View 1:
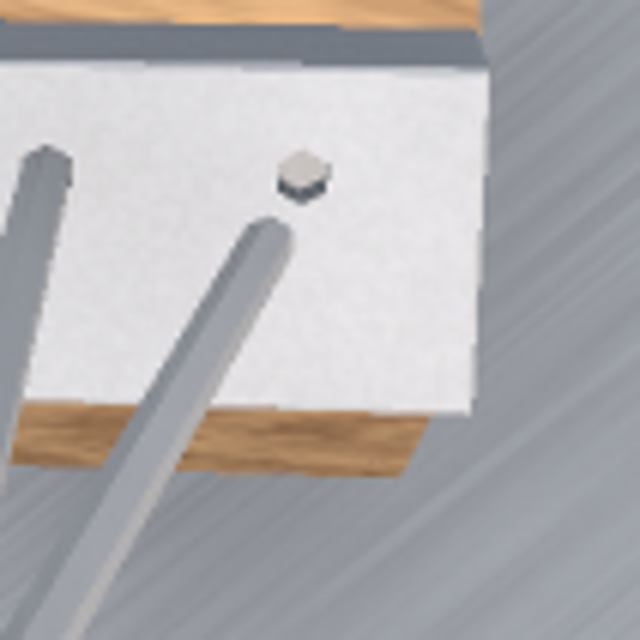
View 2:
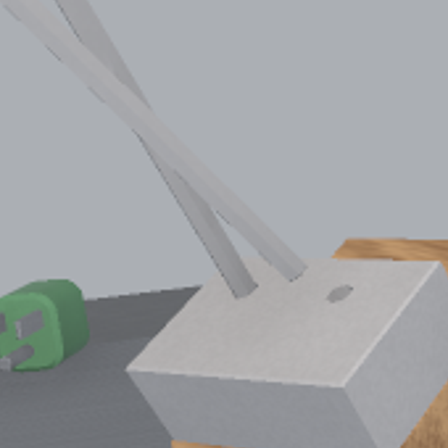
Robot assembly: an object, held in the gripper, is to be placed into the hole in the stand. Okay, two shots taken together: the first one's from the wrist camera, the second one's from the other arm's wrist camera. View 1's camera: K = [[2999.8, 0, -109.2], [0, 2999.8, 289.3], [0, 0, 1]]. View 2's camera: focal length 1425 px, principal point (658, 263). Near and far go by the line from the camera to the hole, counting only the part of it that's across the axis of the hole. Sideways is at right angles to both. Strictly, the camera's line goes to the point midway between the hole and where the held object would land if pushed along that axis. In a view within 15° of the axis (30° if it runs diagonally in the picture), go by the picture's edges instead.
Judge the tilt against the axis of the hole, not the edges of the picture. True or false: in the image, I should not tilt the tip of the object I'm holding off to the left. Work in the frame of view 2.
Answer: False
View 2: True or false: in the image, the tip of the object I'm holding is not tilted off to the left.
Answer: True
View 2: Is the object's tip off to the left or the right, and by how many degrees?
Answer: The right, 15°
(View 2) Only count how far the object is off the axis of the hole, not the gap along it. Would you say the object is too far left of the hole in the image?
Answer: Yes
